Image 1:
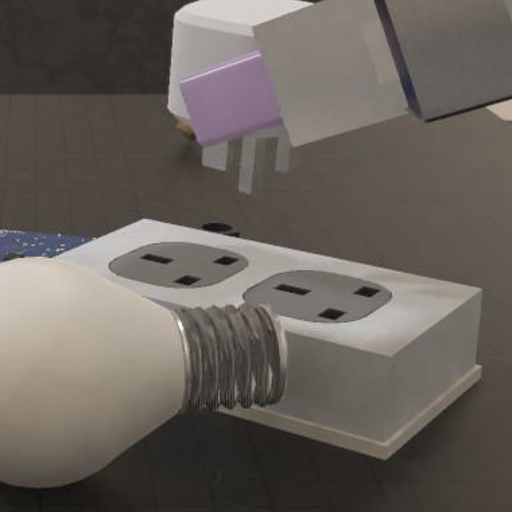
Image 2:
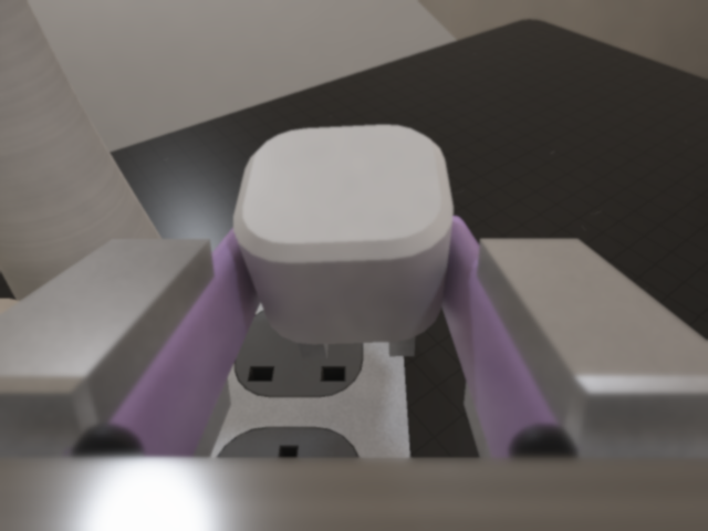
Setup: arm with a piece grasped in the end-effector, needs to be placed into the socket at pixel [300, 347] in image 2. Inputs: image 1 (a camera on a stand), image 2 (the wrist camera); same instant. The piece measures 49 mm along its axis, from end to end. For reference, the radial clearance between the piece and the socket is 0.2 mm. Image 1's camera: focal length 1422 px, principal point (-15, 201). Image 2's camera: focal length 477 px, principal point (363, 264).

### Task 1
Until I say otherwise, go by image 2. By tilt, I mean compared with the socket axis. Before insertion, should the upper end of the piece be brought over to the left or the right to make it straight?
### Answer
right
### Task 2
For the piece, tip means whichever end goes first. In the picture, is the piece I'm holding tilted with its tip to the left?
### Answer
No
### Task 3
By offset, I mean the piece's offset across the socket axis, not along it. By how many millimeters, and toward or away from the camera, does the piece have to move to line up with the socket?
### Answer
10.6 mm away from the camera.
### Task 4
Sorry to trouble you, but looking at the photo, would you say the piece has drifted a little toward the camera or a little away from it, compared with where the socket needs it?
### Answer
toward
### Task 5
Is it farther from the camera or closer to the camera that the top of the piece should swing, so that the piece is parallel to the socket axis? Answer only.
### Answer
farther
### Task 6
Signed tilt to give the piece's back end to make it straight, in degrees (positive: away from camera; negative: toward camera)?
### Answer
+4.0°
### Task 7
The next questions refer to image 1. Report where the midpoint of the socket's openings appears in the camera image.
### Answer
(178, 263)
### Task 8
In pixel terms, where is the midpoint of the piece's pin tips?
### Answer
(239, 172)
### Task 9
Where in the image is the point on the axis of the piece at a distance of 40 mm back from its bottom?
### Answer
(251, 40)
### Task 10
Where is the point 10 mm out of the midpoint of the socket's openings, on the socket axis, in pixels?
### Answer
(179, 231)
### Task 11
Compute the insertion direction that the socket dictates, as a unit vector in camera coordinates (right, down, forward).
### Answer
[0.01, 0.96, 0.28]
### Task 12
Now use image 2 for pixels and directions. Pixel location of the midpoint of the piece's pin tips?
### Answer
(358, 320)
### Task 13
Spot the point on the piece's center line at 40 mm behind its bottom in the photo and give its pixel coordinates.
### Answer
(346, 212)
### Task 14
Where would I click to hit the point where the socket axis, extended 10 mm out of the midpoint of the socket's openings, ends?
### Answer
(297, 328)
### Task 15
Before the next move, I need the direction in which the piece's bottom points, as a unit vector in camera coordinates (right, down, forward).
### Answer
[0.05, 0.64, 0.77]
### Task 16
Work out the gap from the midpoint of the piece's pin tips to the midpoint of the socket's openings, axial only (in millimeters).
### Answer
24.9 mm
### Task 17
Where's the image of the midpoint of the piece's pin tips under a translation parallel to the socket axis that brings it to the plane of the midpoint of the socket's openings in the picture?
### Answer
(359, 370)
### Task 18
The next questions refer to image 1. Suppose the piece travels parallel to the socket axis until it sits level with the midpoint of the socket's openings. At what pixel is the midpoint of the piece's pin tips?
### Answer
(235, 253)
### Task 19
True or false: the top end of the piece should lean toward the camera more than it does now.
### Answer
False
